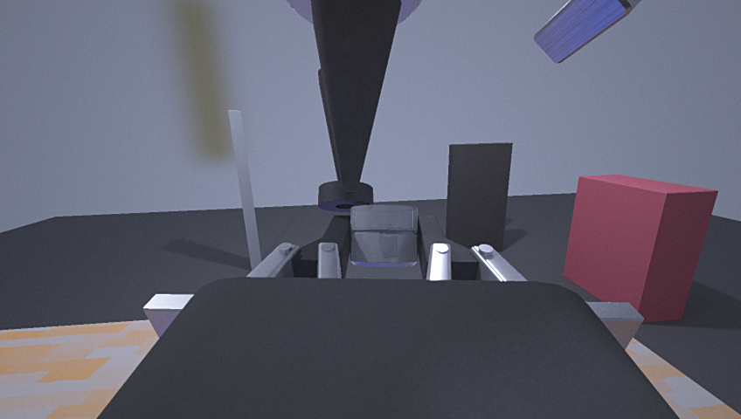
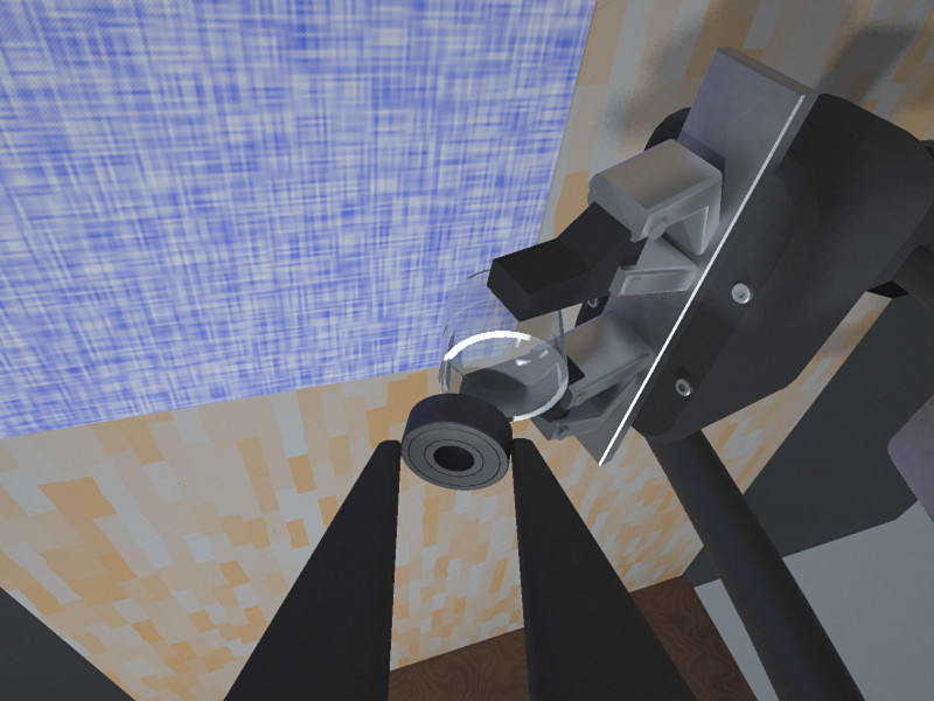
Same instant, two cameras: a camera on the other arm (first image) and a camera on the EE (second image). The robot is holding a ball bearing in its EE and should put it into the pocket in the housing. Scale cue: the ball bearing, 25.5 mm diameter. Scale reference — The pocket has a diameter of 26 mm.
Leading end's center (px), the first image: [345, 206]
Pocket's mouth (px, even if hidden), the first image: [383, 208]
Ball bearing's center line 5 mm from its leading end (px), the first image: [346, 196]
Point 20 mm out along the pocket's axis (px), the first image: [384, 163]
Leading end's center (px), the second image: [459, 429]
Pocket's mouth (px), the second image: [503, 379]
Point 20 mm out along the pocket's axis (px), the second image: [503, 451]
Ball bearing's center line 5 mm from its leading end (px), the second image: [456, 446]
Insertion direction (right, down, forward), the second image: [0.04, -0.69, 0.73]
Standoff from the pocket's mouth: 1.5 mm
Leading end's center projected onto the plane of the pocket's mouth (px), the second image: [460, 424]
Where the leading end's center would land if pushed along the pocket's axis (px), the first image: [345, 209]
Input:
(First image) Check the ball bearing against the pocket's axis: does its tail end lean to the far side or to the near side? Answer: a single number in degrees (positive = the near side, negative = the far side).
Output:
-6.2
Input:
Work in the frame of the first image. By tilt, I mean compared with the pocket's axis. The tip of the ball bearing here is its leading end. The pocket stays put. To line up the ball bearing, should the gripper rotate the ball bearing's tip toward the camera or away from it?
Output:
Rotate the tip 6.2° away from the camera.
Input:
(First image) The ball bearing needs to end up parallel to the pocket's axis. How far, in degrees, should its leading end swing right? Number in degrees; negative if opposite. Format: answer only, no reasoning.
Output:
-0.6
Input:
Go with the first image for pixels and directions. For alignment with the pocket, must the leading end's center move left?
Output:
No
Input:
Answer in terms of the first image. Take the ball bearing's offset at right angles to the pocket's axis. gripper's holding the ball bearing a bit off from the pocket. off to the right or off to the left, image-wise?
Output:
to the left
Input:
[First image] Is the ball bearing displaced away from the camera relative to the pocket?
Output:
Yes
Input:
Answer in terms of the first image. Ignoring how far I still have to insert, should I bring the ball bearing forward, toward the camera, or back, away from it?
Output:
I should bring it forward.
